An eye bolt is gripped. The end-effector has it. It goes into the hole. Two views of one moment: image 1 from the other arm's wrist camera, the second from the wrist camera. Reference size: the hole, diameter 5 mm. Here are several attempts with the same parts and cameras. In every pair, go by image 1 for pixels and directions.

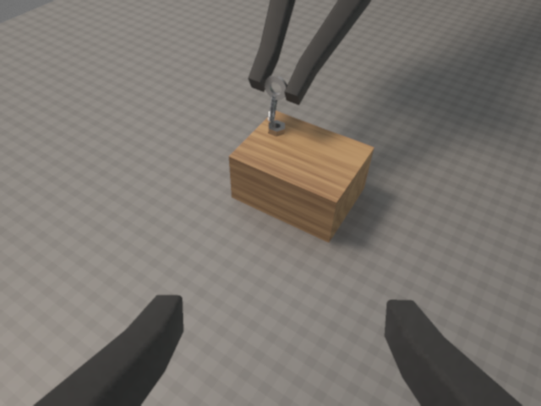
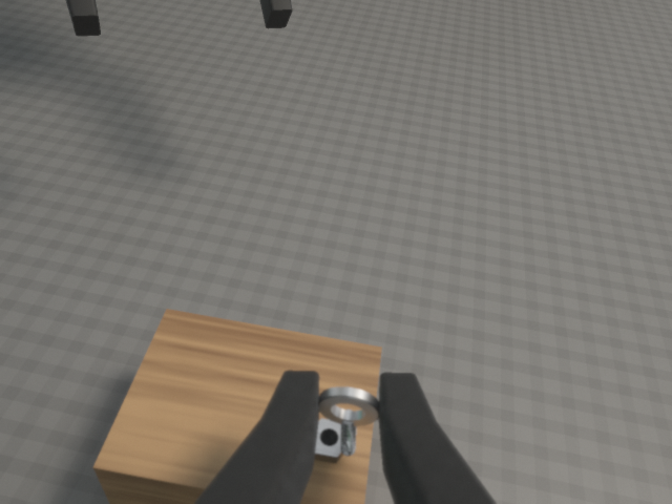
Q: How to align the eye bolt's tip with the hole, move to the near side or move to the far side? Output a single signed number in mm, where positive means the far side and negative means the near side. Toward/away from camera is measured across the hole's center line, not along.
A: -5

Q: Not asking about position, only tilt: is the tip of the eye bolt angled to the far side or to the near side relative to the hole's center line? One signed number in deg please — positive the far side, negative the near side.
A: -0.5
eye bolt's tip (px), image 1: [271, 120]
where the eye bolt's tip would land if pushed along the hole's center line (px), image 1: [271, 120]

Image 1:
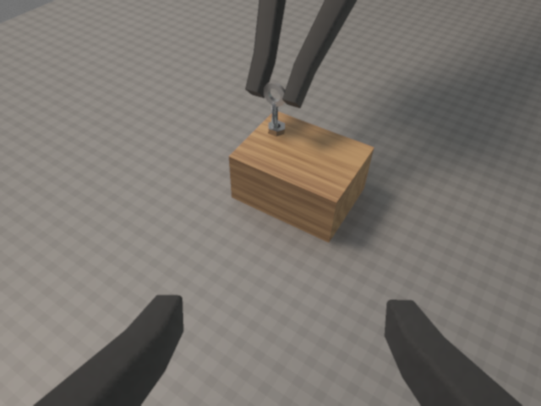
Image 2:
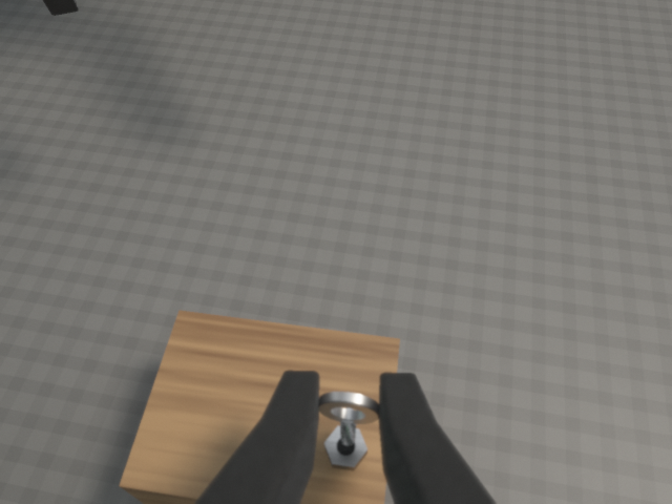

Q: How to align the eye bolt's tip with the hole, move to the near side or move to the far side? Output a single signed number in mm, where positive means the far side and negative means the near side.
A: +2

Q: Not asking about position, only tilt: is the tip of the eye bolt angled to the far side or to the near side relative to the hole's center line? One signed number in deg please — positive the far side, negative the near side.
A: -0.1
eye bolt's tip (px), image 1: [274, 127]
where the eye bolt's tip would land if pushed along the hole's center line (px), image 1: [274, 127]

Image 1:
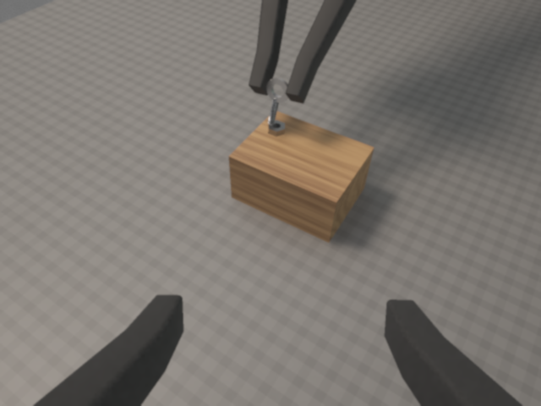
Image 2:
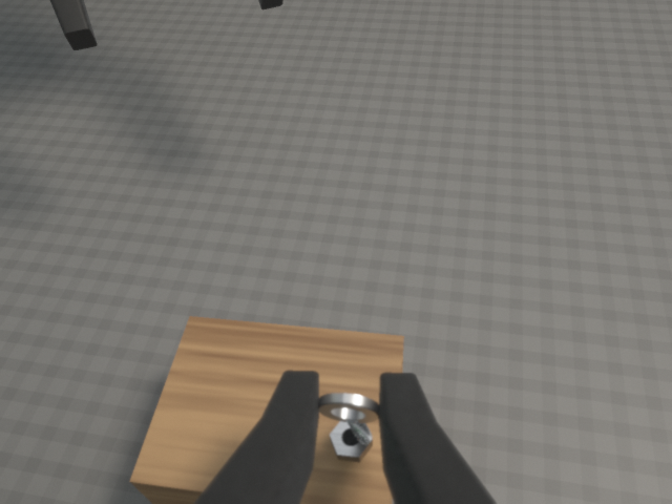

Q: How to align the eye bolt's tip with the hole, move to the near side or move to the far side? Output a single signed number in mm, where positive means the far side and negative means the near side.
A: -2

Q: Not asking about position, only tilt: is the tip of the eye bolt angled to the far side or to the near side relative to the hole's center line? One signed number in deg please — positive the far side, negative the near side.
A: -2.5
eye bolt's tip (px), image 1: [271, 123]
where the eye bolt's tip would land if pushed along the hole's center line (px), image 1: [271, 123]

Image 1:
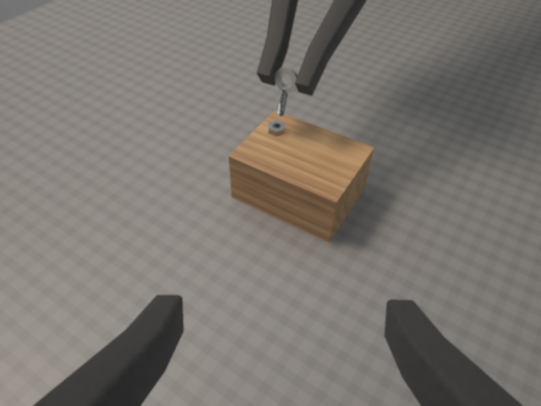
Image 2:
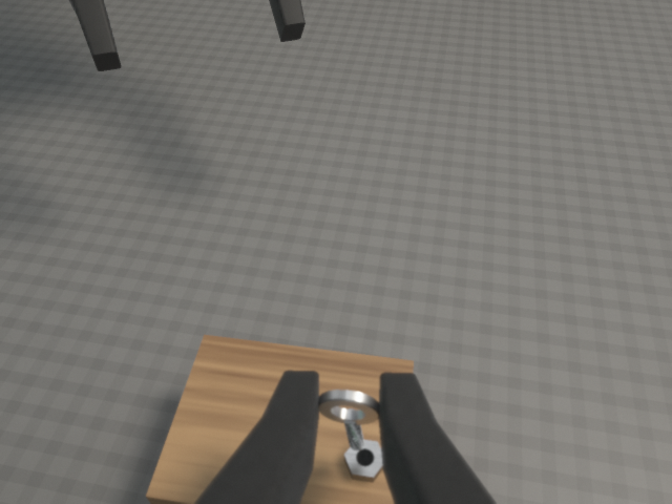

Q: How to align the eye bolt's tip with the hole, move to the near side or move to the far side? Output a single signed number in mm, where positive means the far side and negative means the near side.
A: +1

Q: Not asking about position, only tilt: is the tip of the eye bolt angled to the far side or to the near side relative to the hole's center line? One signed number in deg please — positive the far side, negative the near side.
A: -1.8
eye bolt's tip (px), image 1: [280, 114]
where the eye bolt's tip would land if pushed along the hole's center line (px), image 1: [280, 126]

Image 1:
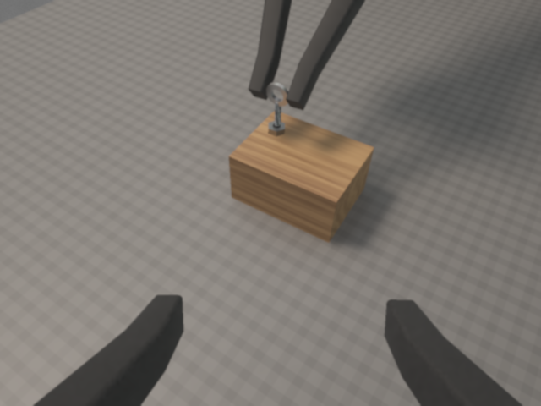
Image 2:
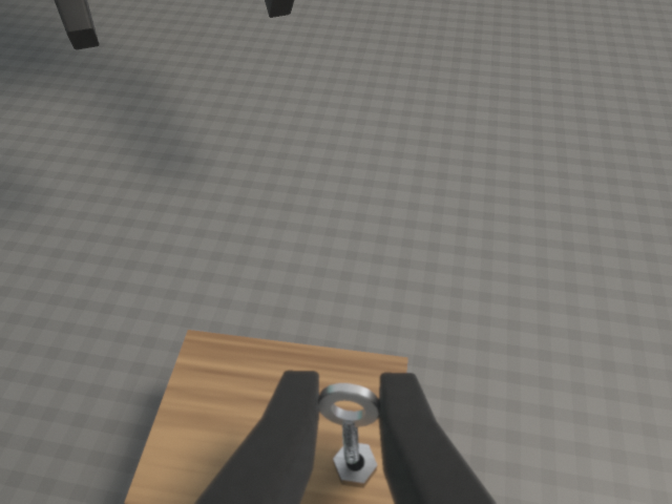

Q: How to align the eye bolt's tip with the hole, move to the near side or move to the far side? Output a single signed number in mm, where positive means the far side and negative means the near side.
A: +1

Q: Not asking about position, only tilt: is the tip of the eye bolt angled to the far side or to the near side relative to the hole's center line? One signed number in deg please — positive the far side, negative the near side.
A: +8.0
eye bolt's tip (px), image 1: [277, 123]
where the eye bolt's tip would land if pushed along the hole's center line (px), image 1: [277, 126]

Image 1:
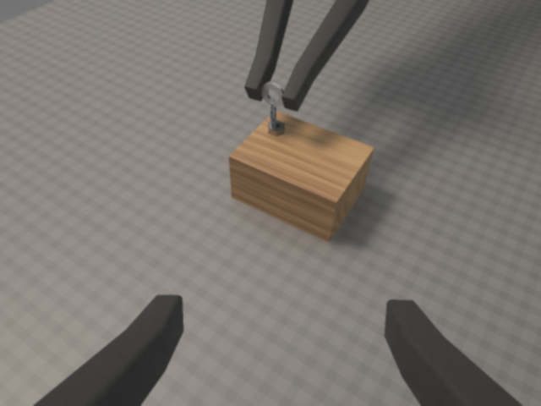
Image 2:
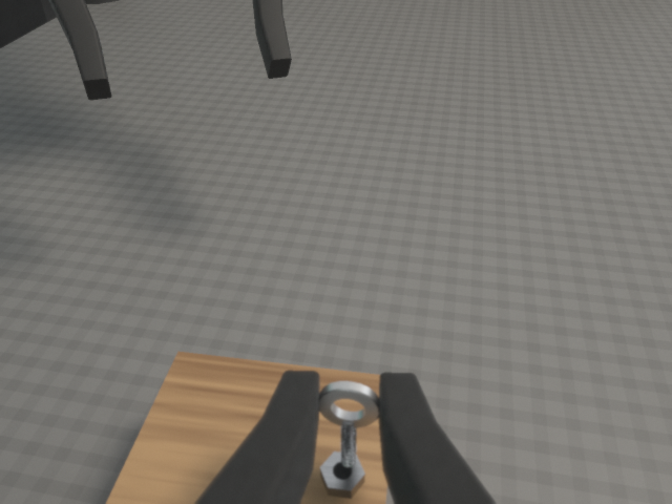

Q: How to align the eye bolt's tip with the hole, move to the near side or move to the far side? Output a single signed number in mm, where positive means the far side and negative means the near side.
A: +2

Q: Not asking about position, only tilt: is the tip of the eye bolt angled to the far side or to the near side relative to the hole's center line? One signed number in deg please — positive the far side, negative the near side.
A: 0.0
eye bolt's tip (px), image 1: [272, 127]
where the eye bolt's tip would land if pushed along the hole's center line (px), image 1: [272, 127]
